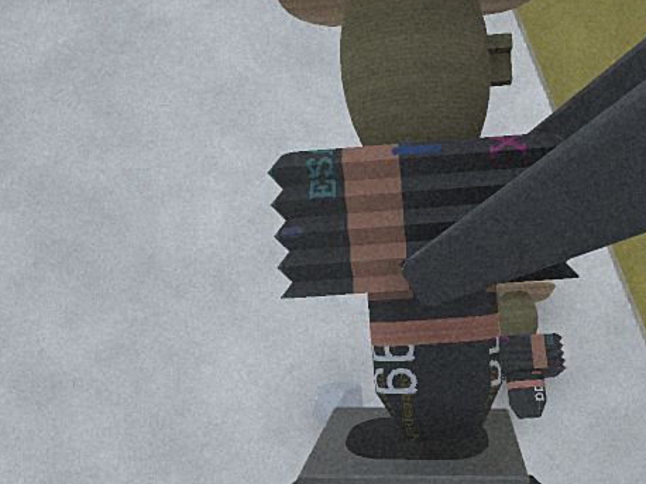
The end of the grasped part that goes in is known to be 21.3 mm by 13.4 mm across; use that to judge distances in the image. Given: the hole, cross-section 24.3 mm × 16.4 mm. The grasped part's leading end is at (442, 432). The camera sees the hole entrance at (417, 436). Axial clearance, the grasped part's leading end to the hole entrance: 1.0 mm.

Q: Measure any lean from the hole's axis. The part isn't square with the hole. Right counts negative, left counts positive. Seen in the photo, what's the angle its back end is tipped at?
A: 4.4°

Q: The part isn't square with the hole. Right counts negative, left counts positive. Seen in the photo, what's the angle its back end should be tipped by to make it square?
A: -4.4°

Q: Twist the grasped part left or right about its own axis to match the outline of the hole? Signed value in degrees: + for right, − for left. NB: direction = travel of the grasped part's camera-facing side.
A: 0.0

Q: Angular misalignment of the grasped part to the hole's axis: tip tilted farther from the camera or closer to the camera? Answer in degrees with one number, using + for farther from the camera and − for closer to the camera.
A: -8.1

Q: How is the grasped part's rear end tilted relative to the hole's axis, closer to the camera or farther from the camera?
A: farther

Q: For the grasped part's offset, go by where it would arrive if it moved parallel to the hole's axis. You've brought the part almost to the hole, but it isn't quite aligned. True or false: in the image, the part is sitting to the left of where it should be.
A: False

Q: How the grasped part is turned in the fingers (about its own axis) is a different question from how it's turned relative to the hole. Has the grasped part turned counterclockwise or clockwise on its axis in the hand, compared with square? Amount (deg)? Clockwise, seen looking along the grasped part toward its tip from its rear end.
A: 0.9° counterclockwise

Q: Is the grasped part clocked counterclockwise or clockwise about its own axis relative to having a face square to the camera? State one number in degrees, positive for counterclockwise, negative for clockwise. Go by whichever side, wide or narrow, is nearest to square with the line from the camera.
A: -1.7

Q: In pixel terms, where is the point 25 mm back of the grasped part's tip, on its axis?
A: (431, 286)

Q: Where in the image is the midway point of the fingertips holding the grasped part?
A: (418, 259)

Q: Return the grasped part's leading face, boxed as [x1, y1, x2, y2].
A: [404, 423, 480, 441]

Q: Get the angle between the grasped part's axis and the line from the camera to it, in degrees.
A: 72.8

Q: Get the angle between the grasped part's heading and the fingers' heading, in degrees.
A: 64.3

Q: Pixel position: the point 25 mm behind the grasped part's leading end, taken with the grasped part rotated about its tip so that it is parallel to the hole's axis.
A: (443, 288)

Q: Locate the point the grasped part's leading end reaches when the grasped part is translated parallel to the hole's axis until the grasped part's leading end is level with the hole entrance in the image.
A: (442, 437)
